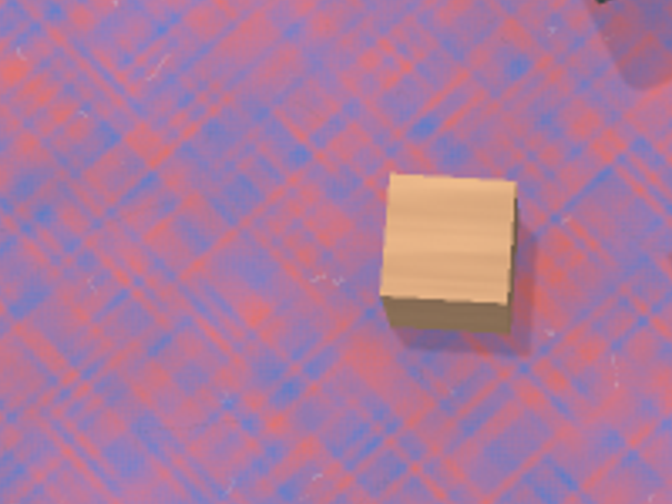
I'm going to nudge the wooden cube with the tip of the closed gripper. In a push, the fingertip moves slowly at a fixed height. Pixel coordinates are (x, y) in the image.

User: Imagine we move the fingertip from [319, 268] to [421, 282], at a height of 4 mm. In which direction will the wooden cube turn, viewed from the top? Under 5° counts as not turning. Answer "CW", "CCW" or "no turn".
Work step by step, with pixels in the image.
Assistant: In the image, it goes mostly right.
The center of mass is at [451, 255]. Projected to the push's height, it's at [454, 268].
The push's line passes below the center of mass.
Pushing right, below the center of mass, turns it counterclockwise.
Answer: CCW
